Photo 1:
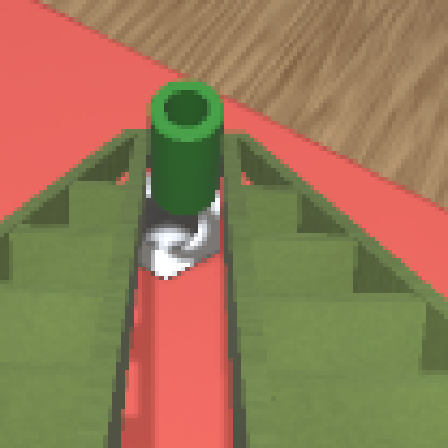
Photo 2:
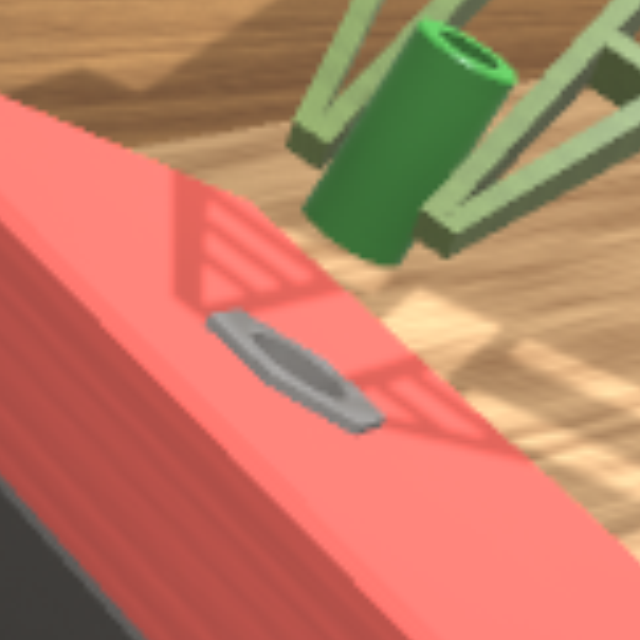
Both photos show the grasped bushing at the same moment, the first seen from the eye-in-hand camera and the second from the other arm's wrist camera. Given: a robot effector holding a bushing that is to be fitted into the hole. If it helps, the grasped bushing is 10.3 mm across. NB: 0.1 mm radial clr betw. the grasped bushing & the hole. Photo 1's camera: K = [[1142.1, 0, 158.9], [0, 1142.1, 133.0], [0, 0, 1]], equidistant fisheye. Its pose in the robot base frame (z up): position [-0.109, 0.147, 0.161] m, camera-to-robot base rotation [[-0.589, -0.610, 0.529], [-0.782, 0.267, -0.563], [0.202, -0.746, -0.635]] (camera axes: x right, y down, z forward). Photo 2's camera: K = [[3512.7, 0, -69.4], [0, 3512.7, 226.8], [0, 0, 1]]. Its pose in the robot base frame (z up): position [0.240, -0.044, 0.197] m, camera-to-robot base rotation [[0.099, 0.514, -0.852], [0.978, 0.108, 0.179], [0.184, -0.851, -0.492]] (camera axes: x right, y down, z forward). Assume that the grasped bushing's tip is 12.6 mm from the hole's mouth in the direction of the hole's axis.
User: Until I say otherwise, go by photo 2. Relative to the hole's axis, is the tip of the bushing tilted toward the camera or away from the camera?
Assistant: Away
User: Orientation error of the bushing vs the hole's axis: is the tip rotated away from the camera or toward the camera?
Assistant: Away
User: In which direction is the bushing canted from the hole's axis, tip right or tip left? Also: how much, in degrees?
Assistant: 1.9° right
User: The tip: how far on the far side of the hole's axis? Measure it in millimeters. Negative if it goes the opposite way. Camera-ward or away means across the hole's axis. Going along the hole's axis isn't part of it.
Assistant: 0
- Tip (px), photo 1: [184, 186]
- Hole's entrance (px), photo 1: [166, 220]
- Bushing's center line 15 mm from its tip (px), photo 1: [186, 130]
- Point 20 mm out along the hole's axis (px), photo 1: [164, 165]
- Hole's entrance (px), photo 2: [299, 366]
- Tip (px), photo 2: [351, 235]
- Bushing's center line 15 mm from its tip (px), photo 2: [438, 97]
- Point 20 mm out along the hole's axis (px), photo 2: [423, 186]
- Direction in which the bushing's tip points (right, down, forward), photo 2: [-0.48, 0.82, 0.32]
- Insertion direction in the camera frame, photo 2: [-0.53, 0.82, 0.23]
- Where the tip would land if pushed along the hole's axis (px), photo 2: [274, 347]
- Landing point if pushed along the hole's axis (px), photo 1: [184, 219]
